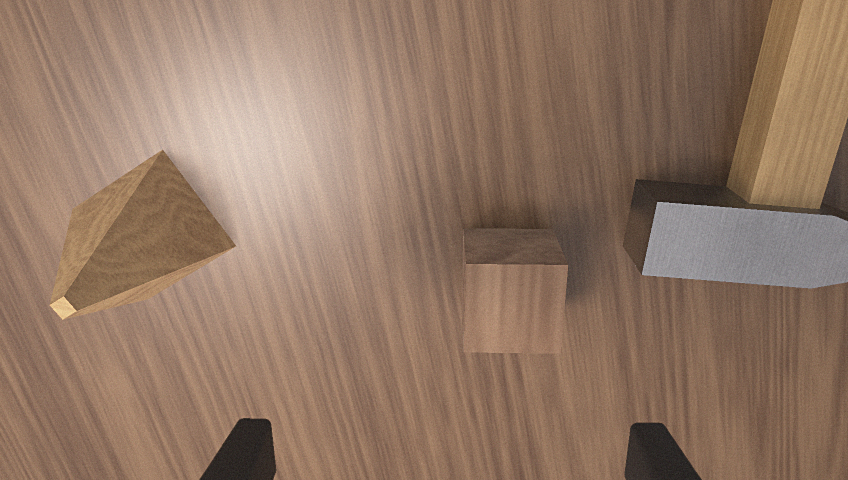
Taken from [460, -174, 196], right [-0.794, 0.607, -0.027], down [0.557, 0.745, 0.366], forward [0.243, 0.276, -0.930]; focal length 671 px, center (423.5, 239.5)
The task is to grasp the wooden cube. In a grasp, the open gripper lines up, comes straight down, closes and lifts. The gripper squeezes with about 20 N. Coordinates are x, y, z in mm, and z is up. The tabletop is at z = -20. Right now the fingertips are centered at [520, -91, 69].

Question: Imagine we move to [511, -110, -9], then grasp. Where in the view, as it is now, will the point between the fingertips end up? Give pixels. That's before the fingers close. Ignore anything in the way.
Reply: [435, 242]

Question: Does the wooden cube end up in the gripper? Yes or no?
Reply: No

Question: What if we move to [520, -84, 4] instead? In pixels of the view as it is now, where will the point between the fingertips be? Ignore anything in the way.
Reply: [459, 330]

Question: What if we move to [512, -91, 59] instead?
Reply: [474, 406]

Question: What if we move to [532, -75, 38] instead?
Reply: [447, 435]

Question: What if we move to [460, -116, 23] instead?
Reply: [574, 163]

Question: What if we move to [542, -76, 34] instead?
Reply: [420, 441]

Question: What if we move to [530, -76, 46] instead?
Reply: [451, 446]
